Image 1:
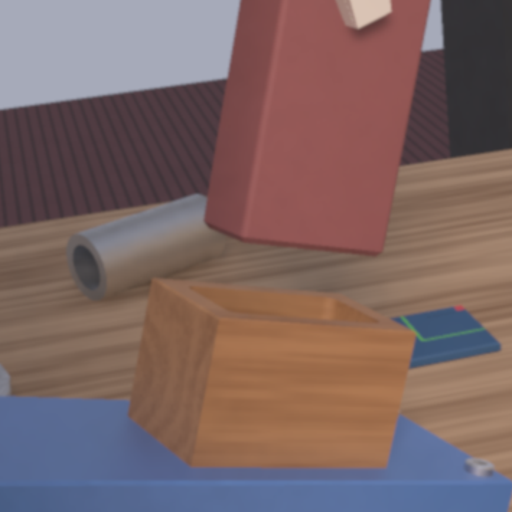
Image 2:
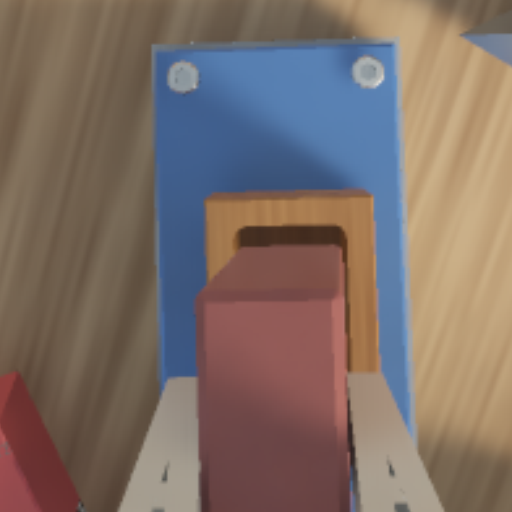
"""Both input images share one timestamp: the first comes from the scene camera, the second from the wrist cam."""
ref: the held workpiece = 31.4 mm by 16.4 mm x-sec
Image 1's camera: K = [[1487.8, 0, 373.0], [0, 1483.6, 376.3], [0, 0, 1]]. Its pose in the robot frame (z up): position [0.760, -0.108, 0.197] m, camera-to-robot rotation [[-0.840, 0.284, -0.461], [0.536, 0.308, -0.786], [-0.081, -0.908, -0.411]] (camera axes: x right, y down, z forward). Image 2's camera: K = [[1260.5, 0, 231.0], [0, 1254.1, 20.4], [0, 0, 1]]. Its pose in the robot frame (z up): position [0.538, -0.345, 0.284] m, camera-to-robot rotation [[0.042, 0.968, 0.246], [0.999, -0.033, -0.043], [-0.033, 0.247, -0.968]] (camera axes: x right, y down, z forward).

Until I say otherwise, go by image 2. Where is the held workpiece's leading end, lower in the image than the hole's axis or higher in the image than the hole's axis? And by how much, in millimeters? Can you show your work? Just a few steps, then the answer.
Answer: Tip at (293, 346), hole at (292, 328)
Gap along the axis ≈ 12.2 mm
Pushed straight in, it lands at (292, 334)
Its miss has a component of 6.1 px down in the image
Scale that way ≈ 6.13 px/mm
Offset = 6.1 / 6.13 = 1.0 mm
So: Lower, 1.0 mm

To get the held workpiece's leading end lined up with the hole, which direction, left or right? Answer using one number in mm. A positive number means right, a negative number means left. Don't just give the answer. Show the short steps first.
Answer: Tip at (293, 346), hole at (292, 328)
Gap along the axis ≈ 12.2 mm
Pushed straight in, it lands at (292, 334)
Its miss has a component of 0.1 px right
Scale that way ≈ 6.05 px/mm
Offset = 0.1 / 6.05 = 0.0 mm
So: 0.0

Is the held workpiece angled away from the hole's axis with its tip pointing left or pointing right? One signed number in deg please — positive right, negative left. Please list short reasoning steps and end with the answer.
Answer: Tip at (293, 346)
50 mm back along its center line: (276, 416)
If it were straight, that would be at (294, 417)
The difference has a component of 17.6 px left
At about 8.6 px/mm, that's 17.6 / 8.6 = 2.0 mm
Its tail end leans asin(2.0 / 50) = 2° that way, so its tip points right
So: +2

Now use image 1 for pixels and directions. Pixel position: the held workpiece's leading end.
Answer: (293, 242)

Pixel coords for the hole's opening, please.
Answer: (285, 304)

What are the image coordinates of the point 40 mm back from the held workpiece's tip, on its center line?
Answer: (331, 30)

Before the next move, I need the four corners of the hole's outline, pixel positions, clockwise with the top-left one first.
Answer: (184, 285), (333, 297), (384, 323), (230, 312)

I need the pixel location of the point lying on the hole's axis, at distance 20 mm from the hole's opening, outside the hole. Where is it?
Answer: (305, 202)

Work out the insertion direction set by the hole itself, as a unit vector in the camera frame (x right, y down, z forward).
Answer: [-0.21, 0.95, 0.23]

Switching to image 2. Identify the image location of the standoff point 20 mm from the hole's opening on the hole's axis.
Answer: (293, 348)

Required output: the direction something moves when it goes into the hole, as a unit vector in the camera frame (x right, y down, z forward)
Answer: [0.05, 0.09, 0.99]

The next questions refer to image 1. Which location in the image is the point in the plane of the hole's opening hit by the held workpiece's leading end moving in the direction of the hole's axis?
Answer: (280, 304)
